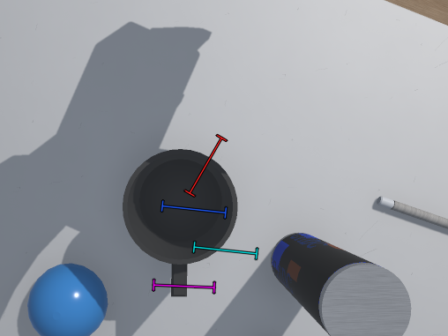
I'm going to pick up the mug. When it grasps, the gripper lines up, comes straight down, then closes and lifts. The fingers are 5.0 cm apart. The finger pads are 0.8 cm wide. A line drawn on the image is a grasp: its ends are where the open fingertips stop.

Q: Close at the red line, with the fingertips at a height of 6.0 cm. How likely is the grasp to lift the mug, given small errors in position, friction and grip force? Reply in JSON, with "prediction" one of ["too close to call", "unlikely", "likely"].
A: {"prediction": "likely"}
